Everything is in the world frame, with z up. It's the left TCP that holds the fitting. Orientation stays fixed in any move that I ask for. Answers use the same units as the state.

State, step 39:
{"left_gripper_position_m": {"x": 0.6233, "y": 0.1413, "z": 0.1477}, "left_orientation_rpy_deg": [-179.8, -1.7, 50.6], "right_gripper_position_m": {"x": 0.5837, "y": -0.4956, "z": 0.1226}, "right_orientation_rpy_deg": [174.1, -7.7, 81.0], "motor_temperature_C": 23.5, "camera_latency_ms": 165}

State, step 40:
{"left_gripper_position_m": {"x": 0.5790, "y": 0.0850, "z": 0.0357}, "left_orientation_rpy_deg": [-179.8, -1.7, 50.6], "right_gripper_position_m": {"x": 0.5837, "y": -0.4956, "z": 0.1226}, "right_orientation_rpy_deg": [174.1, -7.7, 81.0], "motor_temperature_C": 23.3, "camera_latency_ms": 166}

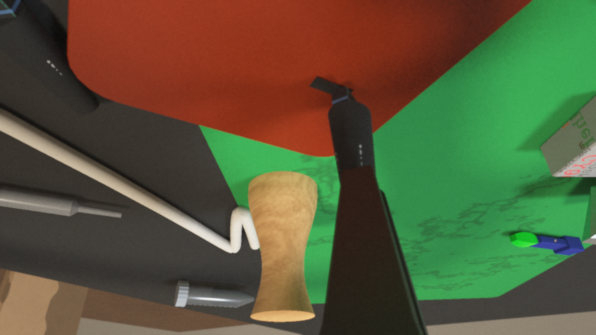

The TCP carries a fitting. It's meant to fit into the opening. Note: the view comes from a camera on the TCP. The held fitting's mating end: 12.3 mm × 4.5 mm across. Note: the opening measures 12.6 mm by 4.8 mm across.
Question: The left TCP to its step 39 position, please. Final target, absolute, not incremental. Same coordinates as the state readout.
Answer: {"x": 0.6233, "y": 0.1413, "z": 0.1477}
